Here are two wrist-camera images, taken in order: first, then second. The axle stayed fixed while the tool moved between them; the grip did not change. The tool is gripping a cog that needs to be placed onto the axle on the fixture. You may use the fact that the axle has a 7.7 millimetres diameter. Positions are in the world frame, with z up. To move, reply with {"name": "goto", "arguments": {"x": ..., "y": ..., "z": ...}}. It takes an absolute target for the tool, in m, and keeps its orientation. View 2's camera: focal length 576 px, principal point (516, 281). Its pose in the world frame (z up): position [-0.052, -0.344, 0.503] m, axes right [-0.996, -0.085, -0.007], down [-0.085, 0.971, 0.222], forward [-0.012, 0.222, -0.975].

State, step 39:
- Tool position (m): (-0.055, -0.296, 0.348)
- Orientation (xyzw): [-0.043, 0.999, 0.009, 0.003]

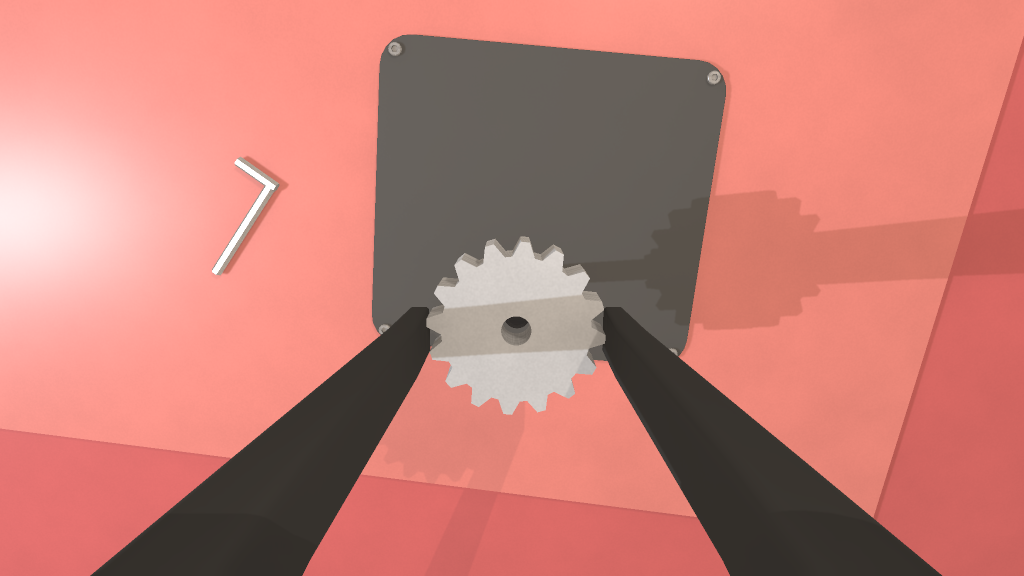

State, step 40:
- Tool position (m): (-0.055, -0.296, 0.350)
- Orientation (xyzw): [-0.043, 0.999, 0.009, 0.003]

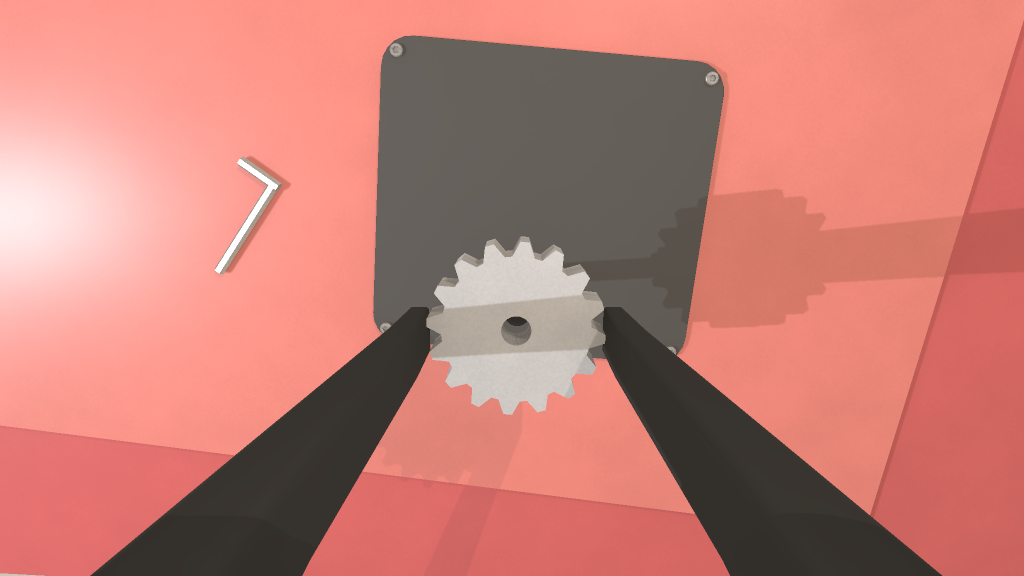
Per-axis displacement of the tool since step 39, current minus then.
(0.000, 0.000, 0.002)
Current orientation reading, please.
[-0.043, 0.999, 0.009, 0.003]
